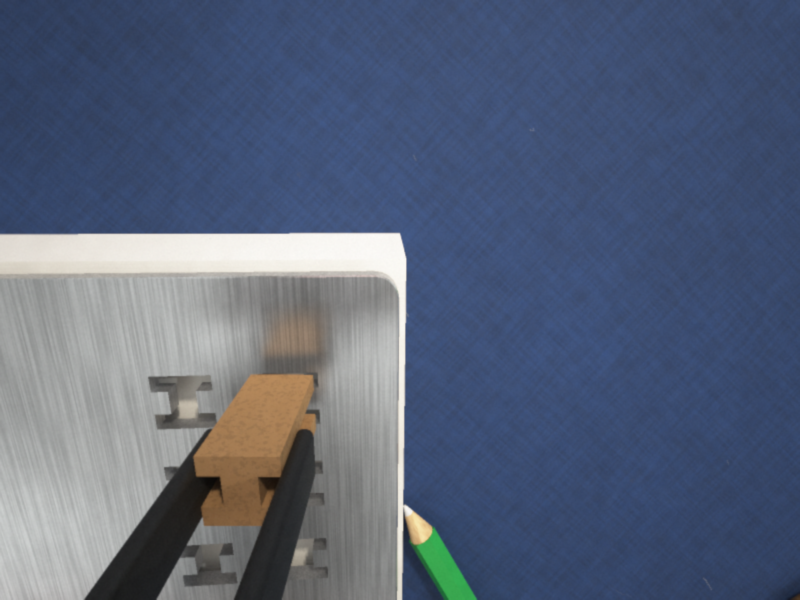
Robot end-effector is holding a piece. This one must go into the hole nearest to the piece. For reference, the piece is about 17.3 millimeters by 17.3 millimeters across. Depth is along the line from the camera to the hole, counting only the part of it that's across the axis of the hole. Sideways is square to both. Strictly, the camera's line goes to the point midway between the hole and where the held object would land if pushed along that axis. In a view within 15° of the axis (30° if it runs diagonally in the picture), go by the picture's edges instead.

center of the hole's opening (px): (289, 399)
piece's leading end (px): (284, 402)
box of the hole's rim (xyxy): [258, 372, 319, 425]
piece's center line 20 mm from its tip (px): (263, 445)
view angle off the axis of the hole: 31.6°
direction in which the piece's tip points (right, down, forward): [-0.01, -0.29, 0.96]
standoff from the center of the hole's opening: 6.6 mm
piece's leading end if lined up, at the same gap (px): (285, 411)
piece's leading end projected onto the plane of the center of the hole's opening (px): (288, 390)
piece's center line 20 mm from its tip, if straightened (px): (268, 445)
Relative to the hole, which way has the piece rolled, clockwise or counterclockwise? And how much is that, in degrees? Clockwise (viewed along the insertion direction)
0.0°
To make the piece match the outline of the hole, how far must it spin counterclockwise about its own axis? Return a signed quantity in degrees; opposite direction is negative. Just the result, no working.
0.0
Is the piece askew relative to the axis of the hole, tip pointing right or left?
right
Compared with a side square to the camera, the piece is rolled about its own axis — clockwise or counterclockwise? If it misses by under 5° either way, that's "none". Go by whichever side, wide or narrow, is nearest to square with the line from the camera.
counterclockwise
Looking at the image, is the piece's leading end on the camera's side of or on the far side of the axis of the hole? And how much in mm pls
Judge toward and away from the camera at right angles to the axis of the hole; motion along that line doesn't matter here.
2.8 mm to the camera's side
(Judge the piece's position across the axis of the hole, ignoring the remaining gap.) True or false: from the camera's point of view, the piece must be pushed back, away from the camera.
True
